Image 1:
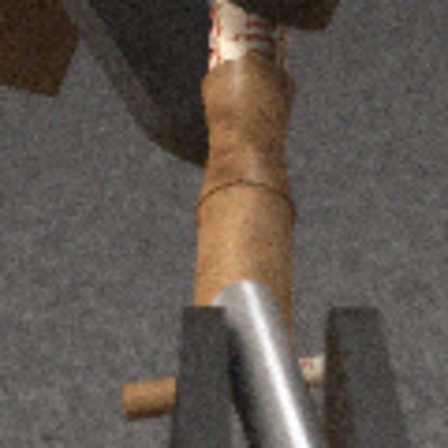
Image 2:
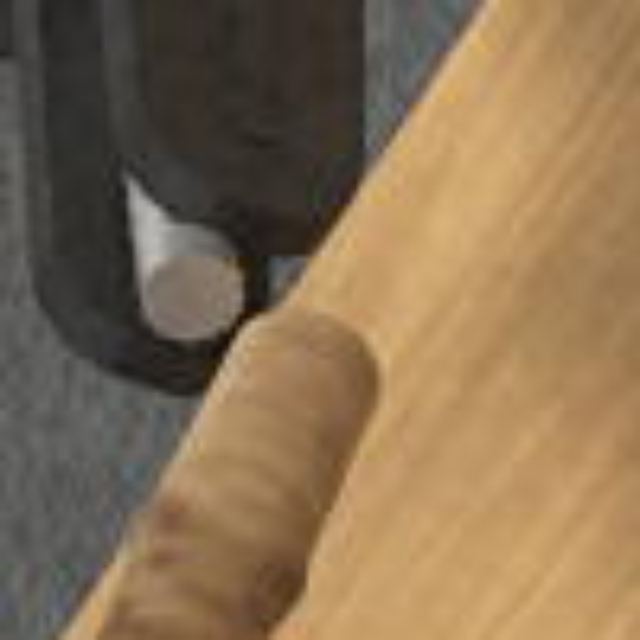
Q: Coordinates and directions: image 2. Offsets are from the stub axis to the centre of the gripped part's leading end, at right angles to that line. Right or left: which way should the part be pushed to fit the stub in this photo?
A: It should be pushed to the left.
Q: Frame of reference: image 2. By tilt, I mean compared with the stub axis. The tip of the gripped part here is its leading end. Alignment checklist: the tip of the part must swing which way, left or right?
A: left
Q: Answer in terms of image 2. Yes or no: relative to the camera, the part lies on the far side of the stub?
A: Yes
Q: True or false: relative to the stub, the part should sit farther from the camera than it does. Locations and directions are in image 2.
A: False
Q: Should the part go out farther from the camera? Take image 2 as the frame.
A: No
